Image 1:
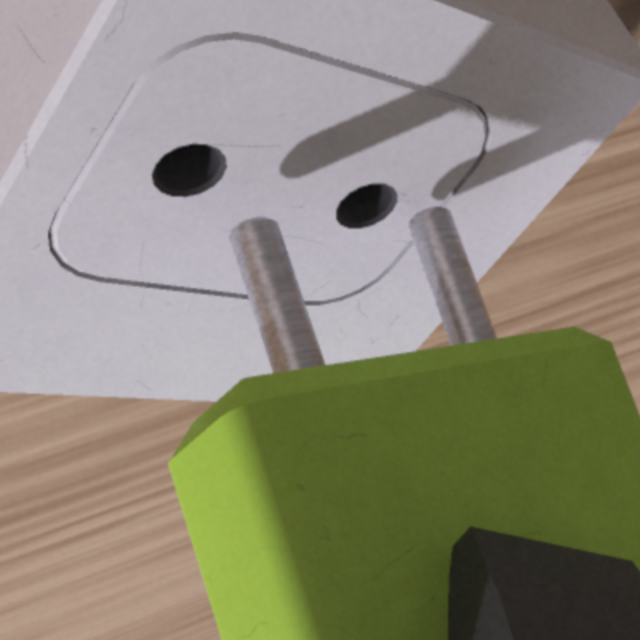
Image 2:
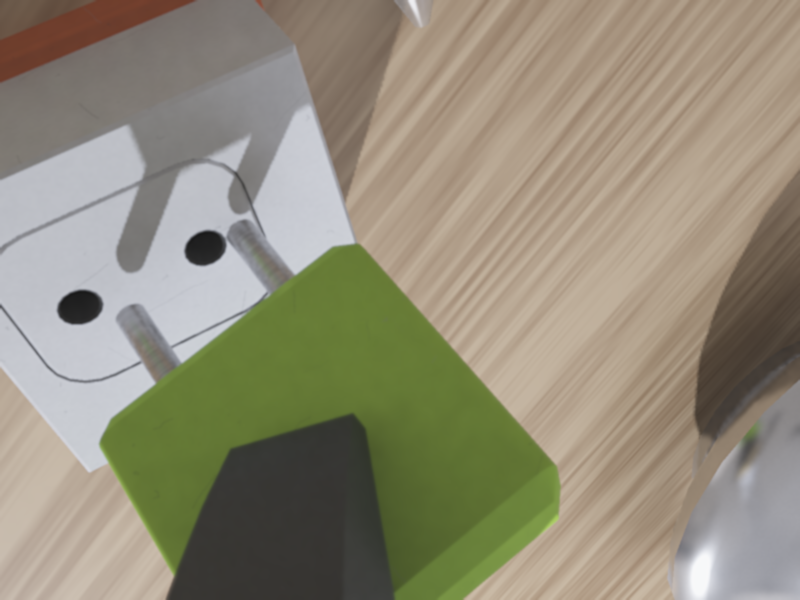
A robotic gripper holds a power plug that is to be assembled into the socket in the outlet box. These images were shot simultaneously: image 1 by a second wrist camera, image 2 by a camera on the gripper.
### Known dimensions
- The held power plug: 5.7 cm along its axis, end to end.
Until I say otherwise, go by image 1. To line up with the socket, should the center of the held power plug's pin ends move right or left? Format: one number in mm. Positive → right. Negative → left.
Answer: -3.8
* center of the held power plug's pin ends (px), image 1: (344, 219)
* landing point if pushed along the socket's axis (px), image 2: (178, 259)
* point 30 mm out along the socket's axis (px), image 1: (410, 467)
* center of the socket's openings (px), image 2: (143, 277)
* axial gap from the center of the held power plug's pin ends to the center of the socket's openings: 2.8 mm
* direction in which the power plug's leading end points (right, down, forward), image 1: [-0.34, -0.92, 0.19]
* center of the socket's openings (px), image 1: (284, 189)
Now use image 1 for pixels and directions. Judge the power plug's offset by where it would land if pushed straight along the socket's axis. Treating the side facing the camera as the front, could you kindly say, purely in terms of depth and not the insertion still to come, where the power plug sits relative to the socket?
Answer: Behind it
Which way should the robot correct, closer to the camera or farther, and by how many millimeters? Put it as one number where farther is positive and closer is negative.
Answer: -3.9 mm
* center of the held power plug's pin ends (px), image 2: (183, 270)
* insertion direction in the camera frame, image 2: [-0.43, -0.59, 0.69]
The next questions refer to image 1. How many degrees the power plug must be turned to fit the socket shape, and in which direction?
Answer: 10° clockwise
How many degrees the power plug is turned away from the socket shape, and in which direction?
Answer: 10° counterclockwise
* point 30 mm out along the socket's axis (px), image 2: (203, 423)
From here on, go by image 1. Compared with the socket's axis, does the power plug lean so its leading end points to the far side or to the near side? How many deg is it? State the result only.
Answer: near side, 16°
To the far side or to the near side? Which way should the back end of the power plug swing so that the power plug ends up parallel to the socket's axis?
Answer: near side
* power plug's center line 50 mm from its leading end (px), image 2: (394, 561)
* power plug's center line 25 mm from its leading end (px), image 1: (434, 476)
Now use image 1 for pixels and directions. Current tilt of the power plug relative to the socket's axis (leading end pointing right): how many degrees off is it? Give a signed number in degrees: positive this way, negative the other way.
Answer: 6
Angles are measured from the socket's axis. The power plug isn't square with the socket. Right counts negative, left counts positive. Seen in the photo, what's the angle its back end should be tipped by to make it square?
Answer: -6°
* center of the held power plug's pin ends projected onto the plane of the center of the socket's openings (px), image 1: (334, 197)
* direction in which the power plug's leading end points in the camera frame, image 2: [-0.58, -0.67, 0.45]
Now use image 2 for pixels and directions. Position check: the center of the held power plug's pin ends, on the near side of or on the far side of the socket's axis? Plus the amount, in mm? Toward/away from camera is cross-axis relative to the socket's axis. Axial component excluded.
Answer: near side, 0.7 mm
